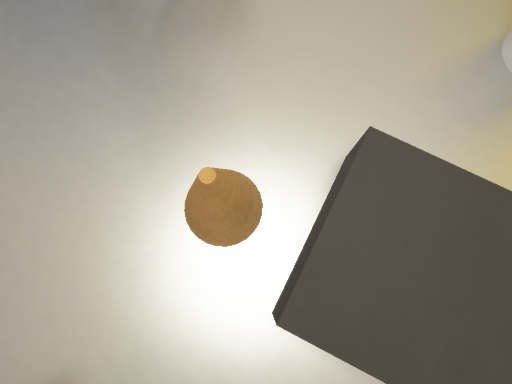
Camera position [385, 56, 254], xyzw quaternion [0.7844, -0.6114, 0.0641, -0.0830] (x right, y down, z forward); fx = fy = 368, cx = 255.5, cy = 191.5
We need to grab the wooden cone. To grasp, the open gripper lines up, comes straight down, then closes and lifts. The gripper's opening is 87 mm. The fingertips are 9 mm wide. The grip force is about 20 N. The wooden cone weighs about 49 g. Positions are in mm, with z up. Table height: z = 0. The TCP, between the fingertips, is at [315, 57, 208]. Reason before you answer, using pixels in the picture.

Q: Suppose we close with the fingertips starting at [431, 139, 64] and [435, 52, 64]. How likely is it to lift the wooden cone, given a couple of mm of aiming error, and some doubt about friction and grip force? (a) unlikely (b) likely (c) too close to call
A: Open fingertips: [127, 147] and [285, 179]
Their height above the table: 64 mm
Way in: clear.
The fingers overlap it by 11 mm from their tips.
They only catch its edge, so the first finger pushes it aside.
Answer: a
